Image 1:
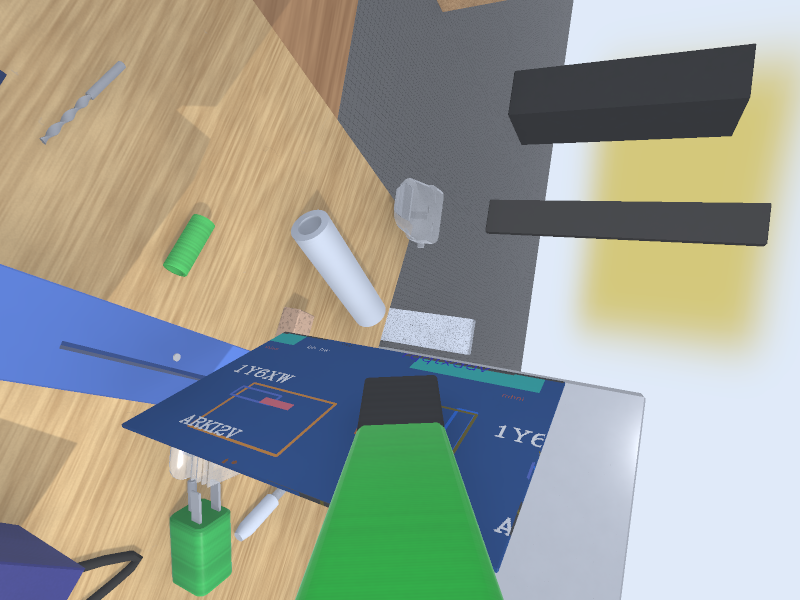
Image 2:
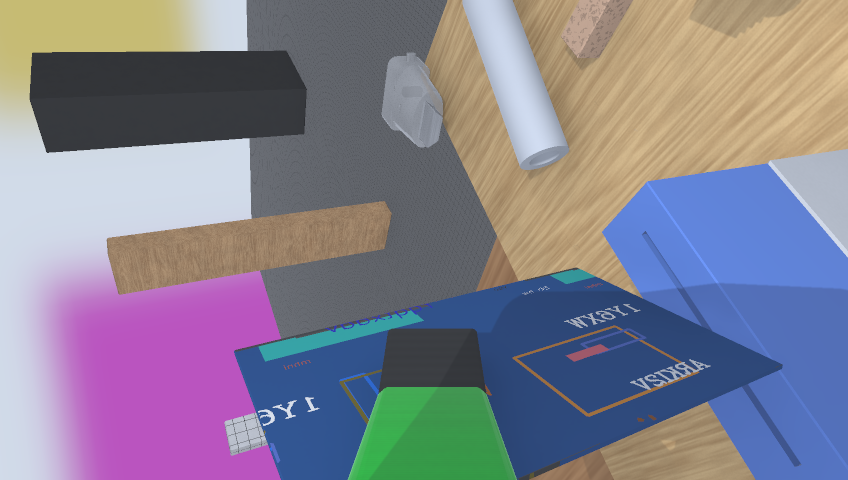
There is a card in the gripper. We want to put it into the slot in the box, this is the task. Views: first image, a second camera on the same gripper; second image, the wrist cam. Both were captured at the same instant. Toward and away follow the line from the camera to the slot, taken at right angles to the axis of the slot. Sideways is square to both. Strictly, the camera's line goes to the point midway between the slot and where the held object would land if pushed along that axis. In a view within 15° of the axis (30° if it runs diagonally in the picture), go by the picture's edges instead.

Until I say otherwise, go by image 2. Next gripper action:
Twist the card 39 deg clockwise, as seen from its back end. Shift the card 0.9 cm toward the bottom of the picture and 0.5 cm to the near side. Then slide it straight in.
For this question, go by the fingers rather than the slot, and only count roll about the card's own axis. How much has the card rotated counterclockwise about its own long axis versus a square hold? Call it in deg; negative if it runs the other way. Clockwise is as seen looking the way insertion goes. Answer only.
1
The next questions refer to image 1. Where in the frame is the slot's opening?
[171, 370]
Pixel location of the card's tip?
[217, 370]
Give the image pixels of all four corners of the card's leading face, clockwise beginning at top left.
[126, 420], [281, 333], [282, 335], [127, 423]
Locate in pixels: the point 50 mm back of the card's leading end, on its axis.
[374, 410]
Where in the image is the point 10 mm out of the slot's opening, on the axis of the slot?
[197, 378]
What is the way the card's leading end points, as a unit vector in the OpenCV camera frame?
[-0.88, -0.11, 0.46]
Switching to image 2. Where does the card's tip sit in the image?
[660, 308]
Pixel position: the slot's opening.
[712, 336]
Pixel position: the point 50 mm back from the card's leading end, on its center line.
[466, 369]
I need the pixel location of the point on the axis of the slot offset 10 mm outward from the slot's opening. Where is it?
[679, 348]
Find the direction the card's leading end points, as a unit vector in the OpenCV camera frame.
[0.88, -0.16, 0.44]
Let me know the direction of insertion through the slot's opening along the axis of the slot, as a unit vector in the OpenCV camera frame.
[0.89, -0.15, 0.43]
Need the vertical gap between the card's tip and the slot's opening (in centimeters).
0.5 cm
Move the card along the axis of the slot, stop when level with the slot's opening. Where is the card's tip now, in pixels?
[677, 303]
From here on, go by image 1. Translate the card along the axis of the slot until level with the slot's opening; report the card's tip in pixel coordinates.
[204, 367]
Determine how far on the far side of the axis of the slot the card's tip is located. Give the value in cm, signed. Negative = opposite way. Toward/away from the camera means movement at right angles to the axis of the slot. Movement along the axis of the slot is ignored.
1.0
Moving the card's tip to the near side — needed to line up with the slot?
Yes
